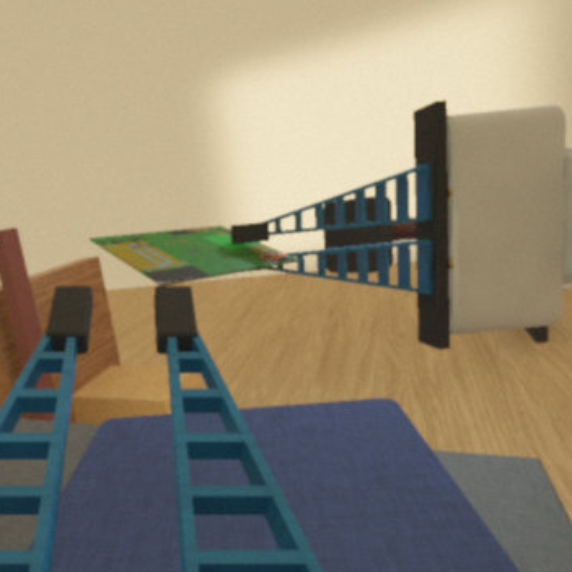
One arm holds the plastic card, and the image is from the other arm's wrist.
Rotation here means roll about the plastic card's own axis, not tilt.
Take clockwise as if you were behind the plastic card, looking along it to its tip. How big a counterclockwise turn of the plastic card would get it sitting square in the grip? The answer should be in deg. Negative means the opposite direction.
-22
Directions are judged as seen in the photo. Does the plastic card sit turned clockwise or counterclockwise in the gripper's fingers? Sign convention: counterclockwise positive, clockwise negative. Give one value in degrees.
-22
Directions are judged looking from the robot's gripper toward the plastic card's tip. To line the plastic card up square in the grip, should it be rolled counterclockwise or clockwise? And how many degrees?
22° clockwise
